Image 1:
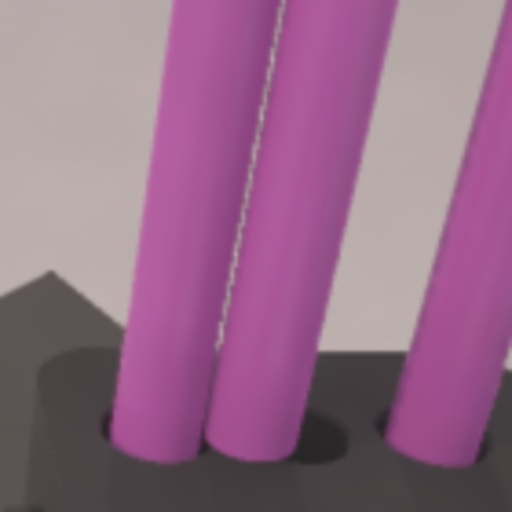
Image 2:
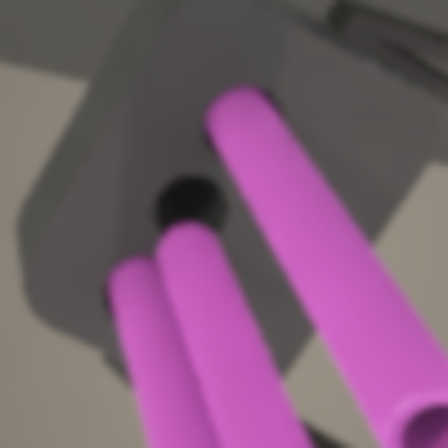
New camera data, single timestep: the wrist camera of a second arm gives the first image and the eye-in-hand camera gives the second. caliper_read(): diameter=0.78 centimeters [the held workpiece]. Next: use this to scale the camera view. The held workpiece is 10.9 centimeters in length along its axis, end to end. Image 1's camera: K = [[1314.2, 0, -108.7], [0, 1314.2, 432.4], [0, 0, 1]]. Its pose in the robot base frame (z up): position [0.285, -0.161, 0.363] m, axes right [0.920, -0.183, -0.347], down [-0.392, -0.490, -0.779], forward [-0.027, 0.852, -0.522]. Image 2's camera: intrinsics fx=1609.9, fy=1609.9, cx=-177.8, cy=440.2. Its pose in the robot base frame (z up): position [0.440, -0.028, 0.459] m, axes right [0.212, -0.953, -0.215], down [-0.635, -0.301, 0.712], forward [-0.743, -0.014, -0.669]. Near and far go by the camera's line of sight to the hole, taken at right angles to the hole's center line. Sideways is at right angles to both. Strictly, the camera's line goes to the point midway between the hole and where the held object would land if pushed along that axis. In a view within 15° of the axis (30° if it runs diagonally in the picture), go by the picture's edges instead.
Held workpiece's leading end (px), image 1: [249, 436]
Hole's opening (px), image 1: [295, 431]
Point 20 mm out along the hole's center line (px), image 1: [343, 225]
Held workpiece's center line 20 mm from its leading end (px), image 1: [294, 225]
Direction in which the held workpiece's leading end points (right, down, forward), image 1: [-0.03, 0.84, 0.54]
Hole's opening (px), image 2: [191, 211]
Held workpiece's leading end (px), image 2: [188, 253]
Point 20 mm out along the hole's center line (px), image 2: [214, 264]
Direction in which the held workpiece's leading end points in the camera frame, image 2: [0.07, -0.44, 0.90]
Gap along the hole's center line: 1 mm
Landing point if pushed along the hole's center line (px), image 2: [187, 251]
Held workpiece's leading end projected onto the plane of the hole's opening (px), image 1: [247, 445]
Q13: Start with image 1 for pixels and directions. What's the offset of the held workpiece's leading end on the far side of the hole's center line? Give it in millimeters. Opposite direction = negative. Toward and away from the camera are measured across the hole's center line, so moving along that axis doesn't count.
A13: -4
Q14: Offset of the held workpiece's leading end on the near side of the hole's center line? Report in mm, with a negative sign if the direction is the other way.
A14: +4
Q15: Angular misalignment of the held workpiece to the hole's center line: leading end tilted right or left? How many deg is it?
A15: 0°
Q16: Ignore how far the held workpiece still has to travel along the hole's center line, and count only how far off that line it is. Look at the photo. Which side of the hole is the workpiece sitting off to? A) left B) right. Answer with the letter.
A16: A
